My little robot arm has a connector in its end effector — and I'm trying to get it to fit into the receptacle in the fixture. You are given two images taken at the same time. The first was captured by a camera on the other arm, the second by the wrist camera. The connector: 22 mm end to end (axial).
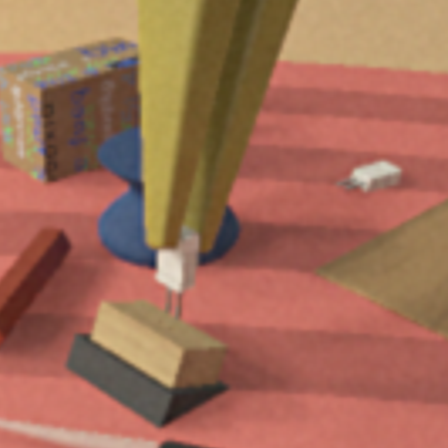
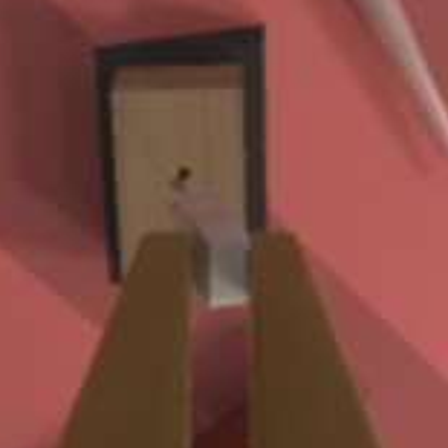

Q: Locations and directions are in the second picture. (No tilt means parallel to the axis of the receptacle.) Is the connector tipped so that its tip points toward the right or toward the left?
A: Its tip points toward the left.

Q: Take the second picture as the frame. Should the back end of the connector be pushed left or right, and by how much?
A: Left, 17°

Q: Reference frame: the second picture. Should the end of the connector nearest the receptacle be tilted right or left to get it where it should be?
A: right

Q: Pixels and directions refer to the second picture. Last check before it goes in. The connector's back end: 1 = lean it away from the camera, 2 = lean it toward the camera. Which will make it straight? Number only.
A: 1

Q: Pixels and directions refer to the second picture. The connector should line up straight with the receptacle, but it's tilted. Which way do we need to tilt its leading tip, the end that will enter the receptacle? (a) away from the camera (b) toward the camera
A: b

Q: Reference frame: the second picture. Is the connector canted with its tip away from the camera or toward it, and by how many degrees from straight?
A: Tip away from the camera, 2°

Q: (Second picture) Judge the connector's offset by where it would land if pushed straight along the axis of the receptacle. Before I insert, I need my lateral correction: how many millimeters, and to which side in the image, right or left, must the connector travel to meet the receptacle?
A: 0.9 mm, right

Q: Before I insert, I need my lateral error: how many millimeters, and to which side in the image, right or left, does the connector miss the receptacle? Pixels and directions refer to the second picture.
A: 0.9 mm, left

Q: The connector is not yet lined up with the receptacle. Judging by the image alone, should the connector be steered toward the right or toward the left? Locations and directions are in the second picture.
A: Toward the right
